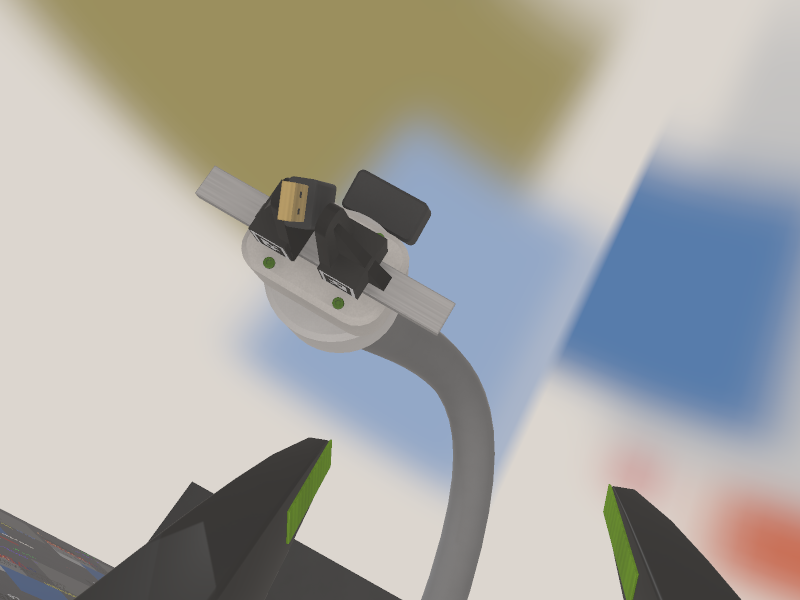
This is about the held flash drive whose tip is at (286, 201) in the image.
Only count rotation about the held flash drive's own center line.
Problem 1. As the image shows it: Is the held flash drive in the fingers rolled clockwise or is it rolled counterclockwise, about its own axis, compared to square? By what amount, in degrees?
20° counterclockwise
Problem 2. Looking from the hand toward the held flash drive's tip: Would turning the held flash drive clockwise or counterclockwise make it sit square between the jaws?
Counterclockwise
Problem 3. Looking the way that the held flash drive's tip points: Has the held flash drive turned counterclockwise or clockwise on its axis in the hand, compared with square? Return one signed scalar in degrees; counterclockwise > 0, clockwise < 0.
-20
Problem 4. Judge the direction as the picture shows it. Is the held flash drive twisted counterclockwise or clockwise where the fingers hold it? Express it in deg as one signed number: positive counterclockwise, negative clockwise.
20
